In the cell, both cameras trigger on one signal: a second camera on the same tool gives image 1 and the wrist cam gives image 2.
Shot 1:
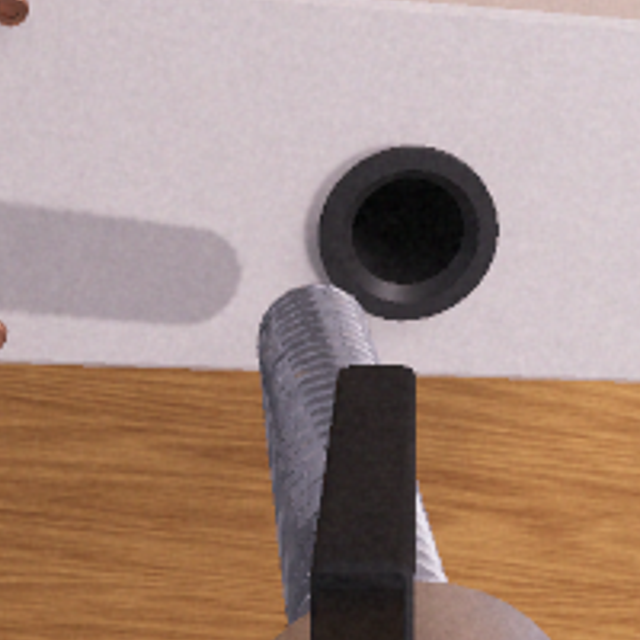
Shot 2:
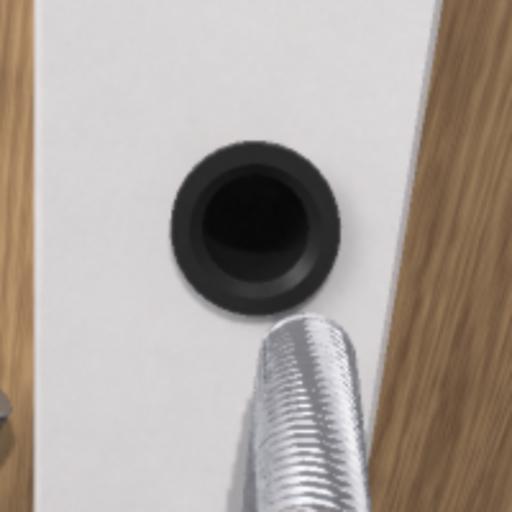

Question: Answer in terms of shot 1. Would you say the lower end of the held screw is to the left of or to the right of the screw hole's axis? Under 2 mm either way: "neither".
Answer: Left
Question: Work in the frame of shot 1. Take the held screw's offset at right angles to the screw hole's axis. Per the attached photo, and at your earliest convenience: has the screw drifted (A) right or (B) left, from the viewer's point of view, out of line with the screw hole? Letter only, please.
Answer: B
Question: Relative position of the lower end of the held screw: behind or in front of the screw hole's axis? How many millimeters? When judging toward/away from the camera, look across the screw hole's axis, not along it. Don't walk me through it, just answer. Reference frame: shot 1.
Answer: 3.2 mm behind
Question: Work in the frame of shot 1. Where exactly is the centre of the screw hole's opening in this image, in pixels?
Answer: (410, 236)
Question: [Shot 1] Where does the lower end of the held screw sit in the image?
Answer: (312, 334)
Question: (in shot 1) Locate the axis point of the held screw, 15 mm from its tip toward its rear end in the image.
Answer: (322, 382)
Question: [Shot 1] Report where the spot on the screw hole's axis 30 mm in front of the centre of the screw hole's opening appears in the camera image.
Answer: (447, 328)
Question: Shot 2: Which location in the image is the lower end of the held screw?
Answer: (307, 359)
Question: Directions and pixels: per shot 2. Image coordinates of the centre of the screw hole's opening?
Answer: (256, 233)
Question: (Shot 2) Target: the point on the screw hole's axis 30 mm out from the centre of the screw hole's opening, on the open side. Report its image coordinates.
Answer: (259, 289)
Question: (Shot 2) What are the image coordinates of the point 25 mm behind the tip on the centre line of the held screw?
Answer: (307, 421)
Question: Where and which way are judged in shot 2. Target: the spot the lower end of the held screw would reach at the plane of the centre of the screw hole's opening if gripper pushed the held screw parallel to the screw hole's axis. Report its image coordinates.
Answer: (302, 329)
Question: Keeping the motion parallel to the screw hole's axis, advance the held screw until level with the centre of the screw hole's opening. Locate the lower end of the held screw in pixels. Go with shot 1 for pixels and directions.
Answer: (304, 290)
